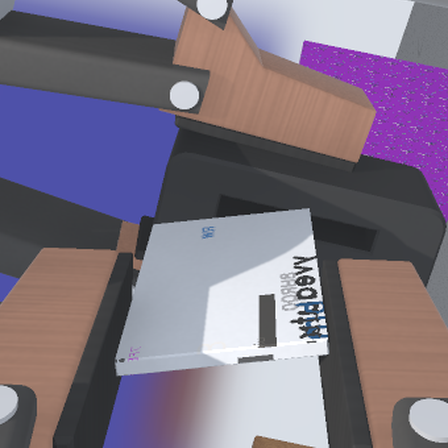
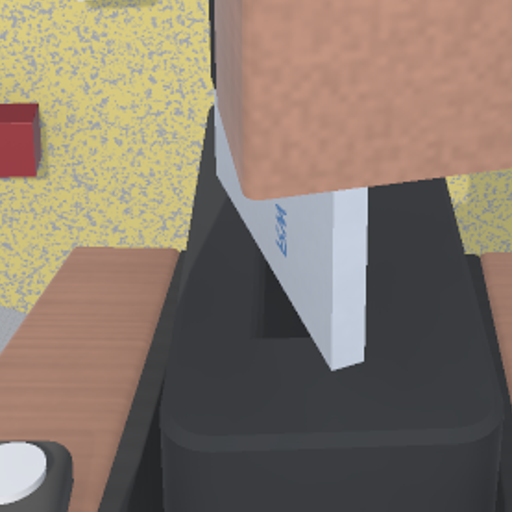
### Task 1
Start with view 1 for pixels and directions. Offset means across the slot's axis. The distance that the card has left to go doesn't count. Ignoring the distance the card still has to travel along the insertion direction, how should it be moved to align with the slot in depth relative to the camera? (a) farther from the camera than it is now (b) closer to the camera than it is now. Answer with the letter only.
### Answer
a
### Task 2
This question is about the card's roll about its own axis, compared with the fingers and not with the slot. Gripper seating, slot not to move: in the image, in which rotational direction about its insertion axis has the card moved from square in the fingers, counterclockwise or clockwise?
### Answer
Counterclockwise
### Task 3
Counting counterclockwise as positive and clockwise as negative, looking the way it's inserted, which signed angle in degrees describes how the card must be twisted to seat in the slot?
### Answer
-20°
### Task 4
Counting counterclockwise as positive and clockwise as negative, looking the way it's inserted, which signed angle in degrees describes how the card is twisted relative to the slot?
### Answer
20°
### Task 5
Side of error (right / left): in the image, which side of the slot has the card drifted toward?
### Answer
Left
